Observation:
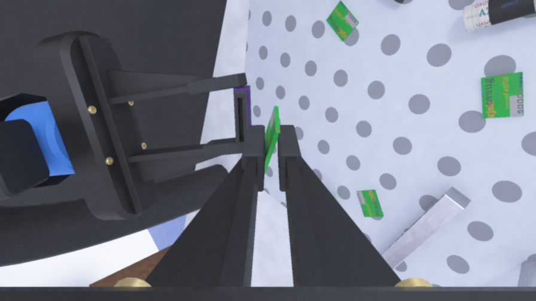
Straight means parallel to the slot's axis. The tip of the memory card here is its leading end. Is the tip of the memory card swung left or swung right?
It's swung right.

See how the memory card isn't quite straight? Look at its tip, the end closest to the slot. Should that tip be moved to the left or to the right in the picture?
Left

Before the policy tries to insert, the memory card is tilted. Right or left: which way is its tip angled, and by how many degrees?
Right, 2 degrees

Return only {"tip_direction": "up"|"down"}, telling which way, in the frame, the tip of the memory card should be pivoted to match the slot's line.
{"tip_direction": "down"}

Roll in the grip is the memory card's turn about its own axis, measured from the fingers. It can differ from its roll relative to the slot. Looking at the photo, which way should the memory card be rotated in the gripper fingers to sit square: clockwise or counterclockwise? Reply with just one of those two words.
counterclockwise

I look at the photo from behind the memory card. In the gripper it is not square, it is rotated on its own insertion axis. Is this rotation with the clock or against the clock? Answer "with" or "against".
with

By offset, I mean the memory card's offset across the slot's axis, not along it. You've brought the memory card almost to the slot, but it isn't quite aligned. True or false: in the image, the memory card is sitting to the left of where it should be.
False

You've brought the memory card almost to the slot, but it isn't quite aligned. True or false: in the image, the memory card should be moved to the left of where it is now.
True

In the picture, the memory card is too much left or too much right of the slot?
Too much right

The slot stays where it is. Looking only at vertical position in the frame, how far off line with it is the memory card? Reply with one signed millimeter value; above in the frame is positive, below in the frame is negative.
-2.8 mm

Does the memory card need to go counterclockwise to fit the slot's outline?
Yes

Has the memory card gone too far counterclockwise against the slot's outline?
No

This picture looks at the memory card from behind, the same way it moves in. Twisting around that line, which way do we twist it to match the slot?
Counterclockwise.
